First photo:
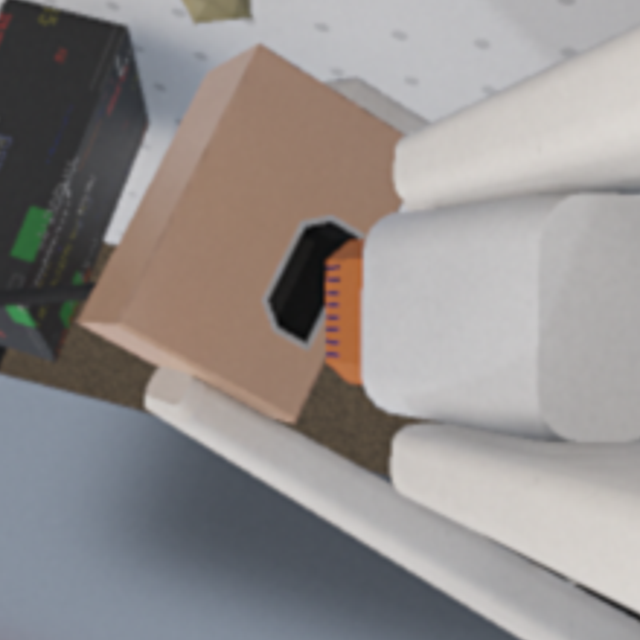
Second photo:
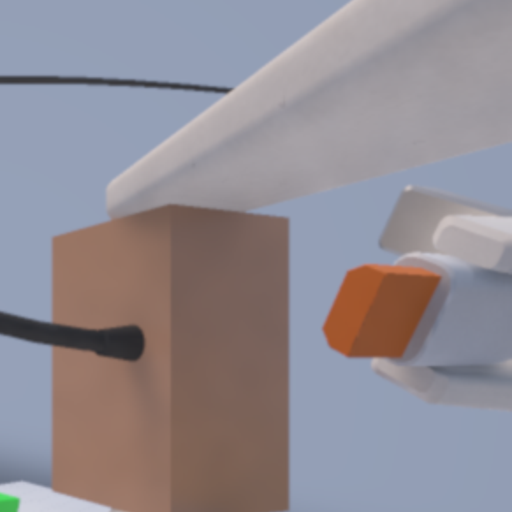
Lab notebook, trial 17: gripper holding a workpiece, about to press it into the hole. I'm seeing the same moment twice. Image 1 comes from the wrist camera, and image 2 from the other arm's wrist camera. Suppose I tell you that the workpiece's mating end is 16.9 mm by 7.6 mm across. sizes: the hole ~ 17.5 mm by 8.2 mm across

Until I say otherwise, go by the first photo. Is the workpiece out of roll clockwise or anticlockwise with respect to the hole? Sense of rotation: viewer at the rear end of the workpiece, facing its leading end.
Anticlockwise
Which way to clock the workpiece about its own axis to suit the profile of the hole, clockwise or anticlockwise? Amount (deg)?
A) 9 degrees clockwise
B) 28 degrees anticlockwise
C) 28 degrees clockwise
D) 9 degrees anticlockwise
C
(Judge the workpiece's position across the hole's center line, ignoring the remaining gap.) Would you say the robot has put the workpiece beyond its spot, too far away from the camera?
No
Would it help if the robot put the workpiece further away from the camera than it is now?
Yes
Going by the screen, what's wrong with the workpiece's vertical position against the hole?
It's low
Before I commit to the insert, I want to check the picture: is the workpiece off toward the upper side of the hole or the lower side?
It's off toward the lower side in the picture.
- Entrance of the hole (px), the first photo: (309, 276)
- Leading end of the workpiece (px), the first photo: (354, 311)
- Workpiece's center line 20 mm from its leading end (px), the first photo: (437, 313)
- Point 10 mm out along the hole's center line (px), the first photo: (338, 275)
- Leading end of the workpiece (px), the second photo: (349, 307)
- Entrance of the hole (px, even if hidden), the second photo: (250, 344)
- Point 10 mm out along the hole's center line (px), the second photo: (293, 345)
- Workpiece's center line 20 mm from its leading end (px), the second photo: (418, 310)
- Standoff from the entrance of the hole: 28.7 mm
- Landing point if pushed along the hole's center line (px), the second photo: (234, 302)
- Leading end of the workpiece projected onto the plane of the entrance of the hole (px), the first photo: (267, 310)
